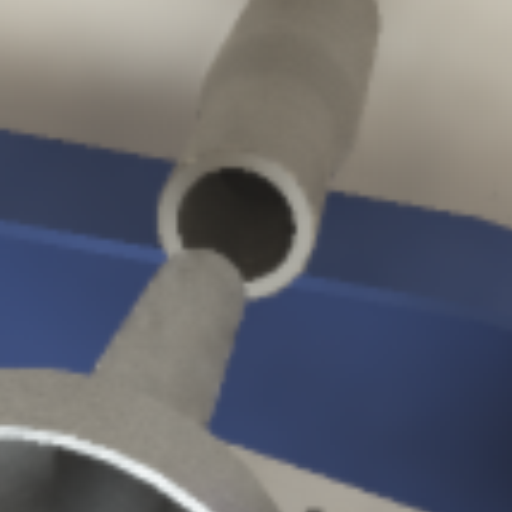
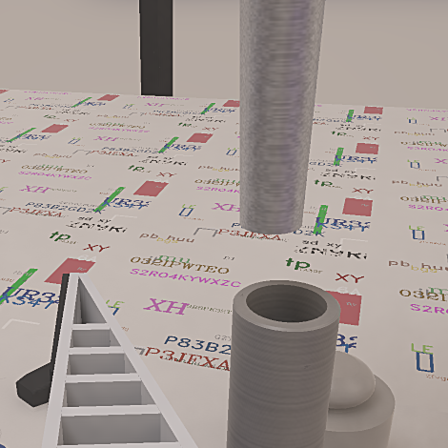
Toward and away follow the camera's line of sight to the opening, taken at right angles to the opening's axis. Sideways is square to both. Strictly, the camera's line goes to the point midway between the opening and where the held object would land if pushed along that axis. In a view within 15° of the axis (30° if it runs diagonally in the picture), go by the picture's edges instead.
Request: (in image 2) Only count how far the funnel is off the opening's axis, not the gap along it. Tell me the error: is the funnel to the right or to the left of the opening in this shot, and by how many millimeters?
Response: To the left, 4 millimeters

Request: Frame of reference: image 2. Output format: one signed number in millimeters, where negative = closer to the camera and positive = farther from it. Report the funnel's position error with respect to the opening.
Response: -1

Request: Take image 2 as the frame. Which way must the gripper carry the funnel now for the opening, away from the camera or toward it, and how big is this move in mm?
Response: Away from the camera, 1 mm.
